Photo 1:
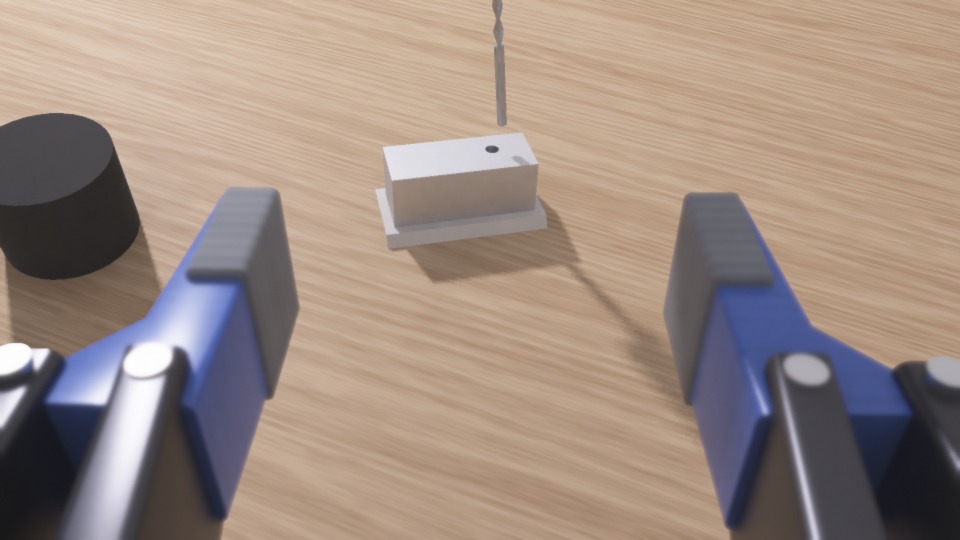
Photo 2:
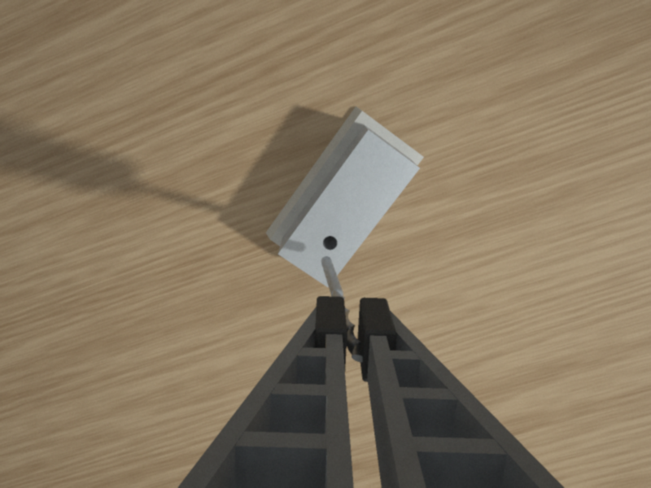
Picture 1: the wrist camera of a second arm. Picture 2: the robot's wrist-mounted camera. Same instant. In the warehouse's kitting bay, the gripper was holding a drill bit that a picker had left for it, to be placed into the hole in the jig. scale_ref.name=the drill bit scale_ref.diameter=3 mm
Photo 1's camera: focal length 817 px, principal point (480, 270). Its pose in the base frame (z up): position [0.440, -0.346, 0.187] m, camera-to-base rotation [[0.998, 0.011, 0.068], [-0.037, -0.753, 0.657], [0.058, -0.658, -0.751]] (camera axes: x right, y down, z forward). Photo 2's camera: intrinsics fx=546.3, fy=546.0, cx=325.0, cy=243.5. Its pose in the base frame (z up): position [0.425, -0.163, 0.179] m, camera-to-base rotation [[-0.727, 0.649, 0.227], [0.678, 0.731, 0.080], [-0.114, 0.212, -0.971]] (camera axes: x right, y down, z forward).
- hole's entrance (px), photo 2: (330, 242)
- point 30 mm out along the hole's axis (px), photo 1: (495, 61)
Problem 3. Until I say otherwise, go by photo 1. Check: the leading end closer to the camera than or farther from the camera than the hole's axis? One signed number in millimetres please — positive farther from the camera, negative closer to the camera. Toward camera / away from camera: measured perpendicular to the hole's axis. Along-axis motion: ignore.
1.5
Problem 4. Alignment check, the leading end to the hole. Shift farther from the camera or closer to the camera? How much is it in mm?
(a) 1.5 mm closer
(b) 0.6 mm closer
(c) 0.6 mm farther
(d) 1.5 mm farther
a
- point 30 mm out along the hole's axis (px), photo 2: (331, 278)
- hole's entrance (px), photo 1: (492, 149)
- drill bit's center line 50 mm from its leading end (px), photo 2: (353, 341)
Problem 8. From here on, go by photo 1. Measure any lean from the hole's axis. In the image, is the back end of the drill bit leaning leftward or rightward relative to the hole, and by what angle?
Leftward, 5°
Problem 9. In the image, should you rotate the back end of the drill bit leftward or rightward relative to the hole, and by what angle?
Rightward, 5°
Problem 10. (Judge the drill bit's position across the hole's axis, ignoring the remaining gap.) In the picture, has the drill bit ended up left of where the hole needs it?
No
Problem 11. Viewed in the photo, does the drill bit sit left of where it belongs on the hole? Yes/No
No
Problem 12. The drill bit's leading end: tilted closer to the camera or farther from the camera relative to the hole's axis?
closer
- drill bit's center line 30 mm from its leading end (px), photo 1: (498, 29)
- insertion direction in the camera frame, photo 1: [-0.03, 0.76, 0.65]
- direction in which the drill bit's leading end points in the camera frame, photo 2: [-0.11, -0.29, 0.95]
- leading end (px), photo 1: (502, 124)
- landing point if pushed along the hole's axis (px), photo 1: (501, 147)
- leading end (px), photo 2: (326, 260)
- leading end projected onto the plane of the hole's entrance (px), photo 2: (326, 252)
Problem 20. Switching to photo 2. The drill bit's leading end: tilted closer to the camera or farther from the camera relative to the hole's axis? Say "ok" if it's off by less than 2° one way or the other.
ok
